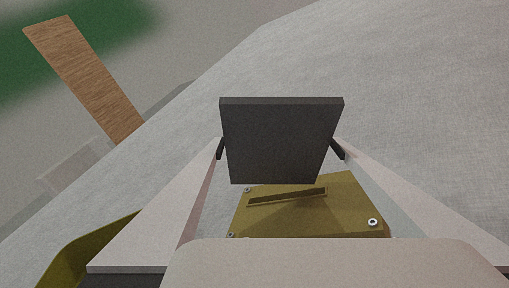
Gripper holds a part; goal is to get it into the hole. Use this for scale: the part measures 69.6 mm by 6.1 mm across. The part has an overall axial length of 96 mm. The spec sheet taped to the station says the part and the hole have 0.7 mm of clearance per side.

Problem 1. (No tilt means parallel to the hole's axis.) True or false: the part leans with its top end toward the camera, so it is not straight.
True

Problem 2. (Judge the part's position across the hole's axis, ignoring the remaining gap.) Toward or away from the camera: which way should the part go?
Toward the camera

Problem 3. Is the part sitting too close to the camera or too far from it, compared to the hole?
Too far

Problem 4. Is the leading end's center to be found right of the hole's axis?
no

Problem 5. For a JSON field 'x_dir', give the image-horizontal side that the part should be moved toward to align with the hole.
right

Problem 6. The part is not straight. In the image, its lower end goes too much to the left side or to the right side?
left

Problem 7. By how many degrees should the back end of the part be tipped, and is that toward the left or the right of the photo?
16°, toward the left.

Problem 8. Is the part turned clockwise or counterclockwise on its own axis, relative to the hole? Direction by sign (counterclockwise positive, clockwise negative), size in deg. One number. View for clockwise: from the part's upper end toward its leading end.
10

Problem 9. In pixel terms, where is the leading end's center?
[272, 181]

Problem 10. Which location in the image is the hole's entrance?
[284, 196]

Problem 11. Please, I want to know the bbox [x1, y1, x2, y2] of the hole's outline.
[247, 186, 325, 204]

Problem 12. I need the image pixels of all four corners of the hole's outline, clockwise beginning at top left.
[249, 198], [325, 186], [324, 193], [247, 204]

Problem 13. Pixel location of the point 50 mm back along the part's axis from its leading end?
[276, 147]

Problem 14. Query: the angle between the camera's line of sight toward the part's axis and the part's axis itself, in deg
28°

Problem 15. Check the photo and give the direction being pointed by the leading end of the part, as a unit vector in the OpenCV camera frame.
[0.00, 0.58, 0.81]

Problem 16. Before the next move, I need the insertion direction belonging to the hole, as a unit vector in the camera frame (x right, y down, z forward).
[0.42, 0.79, 0.45]

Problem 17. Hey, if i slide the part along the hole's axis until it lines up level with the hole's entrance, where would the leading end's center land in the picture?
[280, 196]
